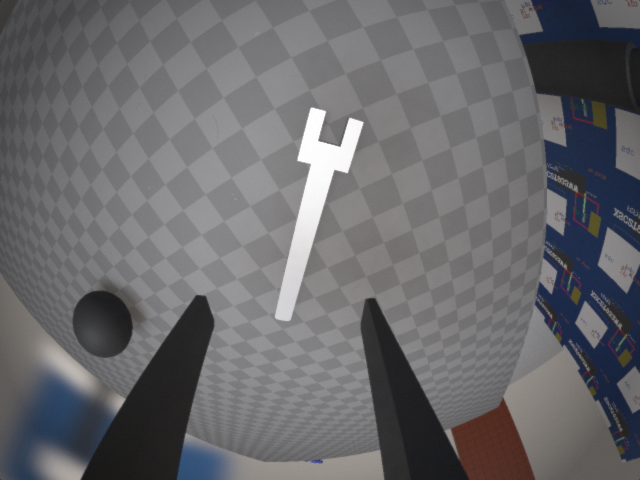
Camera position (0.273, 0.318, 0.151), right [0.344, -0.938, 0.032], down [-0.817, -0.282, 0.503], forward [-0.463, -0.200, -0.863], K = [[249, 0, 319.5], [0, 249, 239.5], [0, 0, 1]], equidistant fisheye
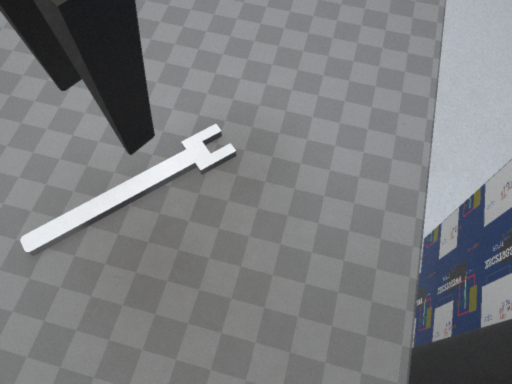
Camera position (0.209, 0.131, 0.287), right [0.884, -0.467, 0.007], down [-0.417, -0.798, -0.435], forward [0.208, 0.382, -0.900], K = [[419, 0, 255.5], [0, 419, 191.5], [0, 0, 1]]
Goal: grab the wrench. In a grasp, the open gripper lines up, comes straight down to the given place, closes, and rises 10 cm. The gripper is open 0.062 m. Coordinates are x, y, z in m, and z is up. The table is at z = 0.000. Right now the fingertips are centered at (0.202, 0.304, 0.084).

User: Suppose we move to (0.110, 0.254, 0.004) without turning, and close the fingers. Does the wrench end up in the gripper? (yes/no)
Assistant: no
